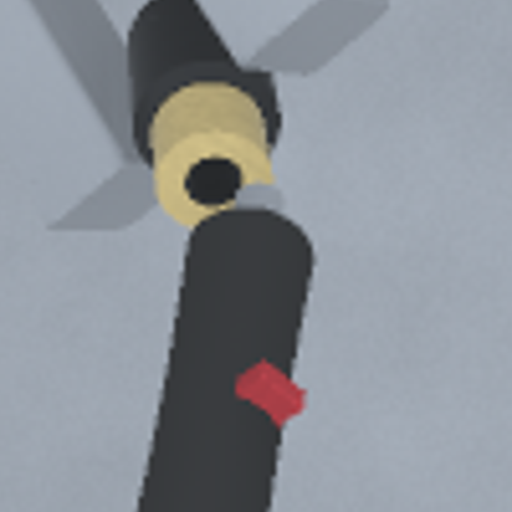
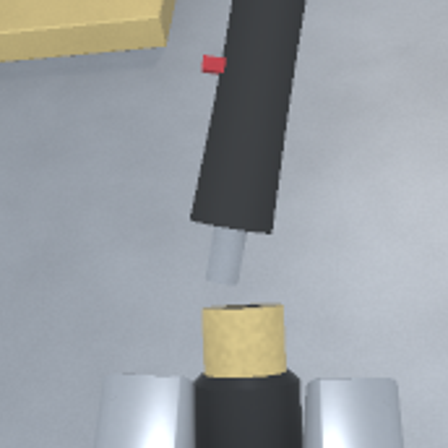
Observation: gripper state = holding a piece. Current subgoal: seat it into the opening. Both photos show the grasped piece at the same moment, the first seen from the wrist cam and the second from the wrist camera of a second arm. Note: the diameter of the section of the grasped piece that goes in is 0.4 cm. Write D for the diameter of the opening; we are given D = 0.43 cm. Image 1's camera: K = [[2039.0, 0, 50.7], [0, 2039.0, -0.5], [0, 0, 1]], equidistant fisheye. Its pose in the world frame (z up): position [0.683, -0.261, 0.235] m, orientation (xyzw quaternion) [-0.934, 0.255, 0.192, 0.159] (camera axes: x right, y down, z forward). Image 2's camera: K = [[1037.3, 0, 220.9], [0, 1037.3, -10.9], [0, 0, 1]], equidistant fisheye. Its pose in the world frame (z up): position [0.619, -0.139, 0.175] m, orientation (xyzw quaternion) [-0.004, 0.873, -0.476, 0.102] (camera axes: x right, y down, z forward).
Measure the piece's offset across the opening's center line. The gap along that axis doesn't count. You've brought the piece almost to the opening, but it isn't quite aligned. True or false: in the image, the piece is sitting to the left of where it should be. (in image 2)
True
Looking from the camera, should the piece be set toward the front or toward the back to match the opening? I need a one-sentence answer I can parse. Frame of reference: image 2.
It should be set toward the front.
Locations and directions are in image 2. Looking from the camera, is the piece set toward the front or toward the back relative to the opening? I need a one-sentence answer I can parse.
It is set toward the back.
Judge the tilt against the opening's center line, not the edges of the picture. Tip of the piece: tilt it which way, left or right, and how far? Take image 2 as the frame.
12° to the right
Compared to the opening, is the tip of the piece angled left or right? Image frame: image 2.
Left.
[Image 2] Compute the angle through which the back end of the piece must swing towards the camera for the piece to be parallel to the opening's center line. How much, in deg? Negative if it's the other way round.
-4
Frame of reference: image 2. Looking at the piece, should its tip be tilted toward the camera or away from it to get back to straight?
toward
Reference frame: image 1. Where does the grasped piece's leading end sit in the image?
(259, 201)
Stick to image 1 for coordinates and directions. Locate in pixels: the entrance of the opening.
(214, 182)
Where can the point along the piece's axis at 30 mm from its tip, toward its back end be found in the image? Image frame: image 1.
(209, 479)
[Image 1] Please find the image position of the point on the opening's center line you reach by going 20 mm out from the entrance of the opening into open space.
(232, 331)
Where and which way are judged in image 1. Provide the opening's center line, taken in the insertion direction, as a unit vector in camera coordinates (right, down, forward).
[0.00, -0.46, 0.89]
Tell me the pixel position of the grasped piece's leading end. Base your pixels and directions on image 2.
(221, 282)
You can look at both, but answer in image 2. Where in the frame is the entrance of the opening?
(242, 306)
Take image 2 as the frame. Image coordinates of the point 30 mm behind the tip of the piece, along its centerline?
(263, 32)
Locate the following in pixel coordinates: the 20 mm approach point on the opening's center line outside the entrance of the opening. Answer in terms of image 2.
(234, 134)
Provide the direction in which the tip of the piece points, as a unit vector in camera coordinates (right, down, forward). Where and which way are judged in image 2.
[-0.17, 0.97, -0.17]
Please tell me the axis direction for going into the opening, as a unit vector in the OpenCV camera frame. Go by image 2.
[0.05, 0.97, -0.24]
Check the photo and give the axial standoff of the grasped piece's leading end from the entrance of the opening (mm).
2.9 mm
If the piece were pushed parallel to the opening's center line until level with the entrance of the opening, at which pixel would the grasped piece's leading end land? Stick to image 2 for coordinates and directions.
(222, 306)
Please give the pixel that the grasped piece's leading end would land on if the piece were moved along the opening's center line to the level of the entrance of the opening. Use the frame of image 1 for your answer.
(256, 181)
